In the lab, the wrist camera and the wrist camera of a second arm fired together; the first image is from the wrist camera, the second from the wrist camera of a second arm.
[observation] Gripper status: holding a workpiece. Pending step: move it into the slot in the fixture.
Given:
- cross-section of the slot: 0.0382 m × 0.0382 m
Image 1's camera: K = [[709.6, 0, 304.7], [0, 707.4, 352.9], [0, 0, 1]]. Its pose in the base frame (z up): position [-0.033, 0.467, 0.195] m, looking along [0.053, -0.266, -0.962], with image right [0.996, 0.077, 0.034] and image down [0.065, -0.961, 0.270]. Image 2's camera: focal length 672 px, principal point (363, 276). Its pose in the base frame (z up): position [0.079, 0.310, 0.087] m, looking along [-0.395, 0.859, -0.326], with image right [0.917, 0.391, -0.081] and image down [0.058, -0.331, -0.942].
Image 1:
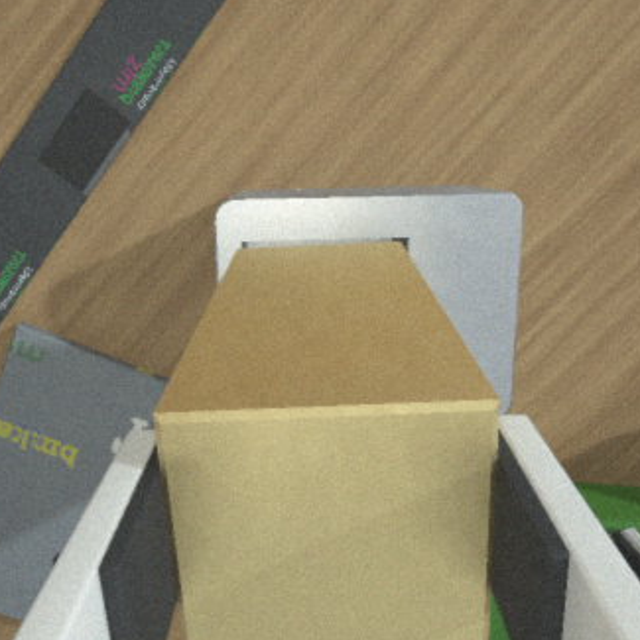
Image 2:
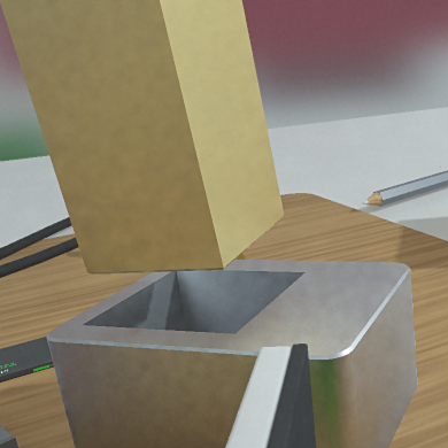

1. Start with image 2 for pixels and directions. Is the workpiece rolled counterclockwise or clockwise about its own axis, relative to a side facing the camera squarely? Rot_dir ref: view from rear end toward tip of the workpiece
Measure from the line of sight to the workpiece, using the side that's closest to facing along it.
Clockwise

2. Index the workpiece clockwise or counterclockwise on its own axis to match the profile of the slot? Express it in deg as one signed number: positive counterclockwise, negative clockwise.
-2

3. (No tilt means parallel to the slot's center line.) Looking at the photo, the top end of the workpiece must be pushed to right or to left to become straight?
right

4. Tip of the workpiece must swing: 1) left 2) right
1

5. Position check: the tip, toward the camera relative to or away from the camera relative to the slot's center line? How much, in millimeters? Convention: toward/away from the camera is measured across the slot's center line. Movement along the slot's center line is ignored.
3 mm away

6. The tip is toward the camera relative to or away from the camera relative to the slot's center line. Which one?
Away

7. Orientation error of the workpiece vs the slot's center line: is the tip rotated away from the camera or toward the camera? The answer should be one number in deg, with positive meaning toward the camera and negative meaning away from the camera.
-2

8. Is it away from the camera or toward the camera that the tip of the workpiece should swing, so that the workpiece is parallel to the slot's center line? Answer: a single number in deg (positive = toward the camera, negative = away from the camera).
+2
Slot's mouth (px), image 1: (326, 321)
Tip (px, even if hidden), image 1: (321, 321)
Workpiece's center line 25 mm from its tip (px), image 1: (323, 361)
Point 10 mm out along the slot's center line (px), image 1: (329, 331)
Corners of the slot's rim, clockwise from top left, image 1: (241, 241), (409, 237), (406, 395), (248, 400)
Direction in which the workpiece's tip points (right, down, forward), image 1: [0.01, -0.34, 0.94]
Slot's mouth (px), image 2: (201, 296)
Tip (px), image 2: (192, 245)
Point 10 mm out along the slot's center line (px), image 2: (194, 256)
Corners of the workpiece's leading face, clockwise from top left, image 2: (93, 274), (168, 226), (280, 219), (222, 269)
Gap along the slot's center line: 12 mm
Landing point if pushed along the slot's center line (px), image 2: (200, 292)
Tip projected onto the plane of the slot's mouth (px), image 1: (318, 310)

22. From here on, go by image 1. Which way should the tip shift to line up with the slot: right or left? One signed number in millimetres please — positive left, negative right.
-2
